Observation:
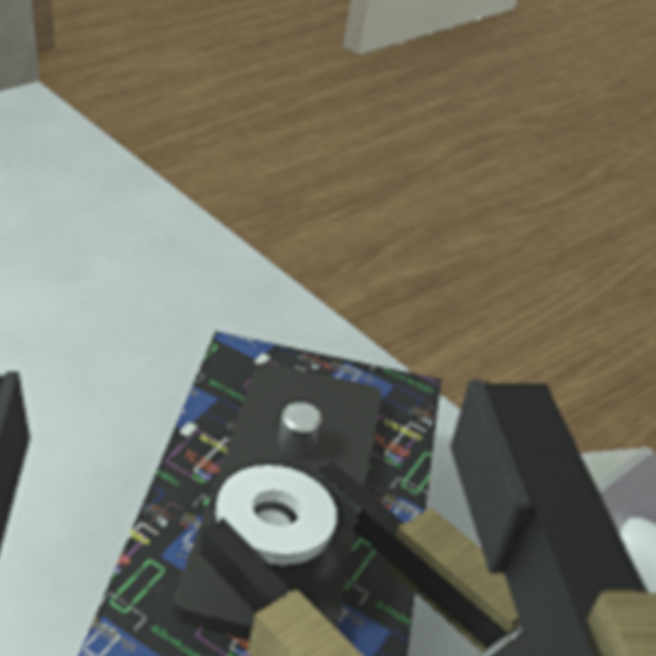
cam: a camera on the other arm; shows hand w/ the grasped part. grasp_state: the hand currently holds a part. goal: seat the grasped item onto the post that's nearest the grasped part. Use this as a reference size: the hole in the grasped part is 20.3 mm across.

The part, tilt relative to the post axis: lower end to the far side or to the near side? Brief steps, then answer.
Lower end at x=274, y=518
10 mm back along its center line: x=278, y=502
If it were straight, that would be at x=277, y=503
The difference has a component of 1.7 px to the far side
At about 1.93 px/mm, that's 1.7 / 1.93 = 0.9 mm
Its tail end leans asin(0.9 / 10) = 5° that way, so its lower end points to the near side
Final answer: near side

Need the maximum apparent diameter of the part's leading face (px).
117 px

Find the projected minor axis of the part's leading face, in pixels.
84 px

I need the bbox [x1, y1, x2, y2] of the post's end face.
[253, 510, 289, 539]

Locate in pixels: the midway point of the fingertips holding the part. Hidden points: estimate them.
x=266, y=503

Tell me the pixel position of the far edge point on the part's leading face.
x=281, y=479

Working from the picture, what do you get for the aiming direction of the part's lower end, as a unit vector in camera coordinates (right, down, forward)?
[-0.07, 0.70, 0.71]

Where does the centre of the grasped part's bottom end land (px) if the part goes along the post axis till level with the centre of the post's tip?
x=273, y=523
